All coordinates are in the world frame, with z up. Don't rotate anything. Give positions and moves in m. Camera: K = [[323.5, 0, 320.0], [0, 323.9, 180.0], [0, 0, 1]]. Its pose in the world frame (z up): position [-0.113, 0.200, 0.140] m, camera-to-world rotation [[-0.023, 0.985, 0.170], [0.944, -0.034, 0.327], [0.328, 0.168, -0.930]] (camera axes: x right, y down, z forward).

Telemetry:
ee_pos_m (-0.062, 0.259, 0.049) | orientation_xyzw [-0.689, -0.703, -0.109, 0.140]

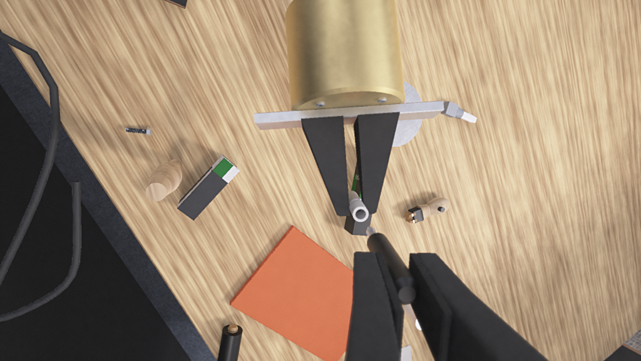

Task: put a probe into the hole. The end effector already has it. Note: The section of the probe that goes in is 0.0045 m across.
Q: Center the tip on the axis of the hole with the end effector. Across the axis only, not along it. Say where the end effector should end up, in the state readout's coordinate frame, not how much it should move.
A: (-0.065, 0.257, 0.049)
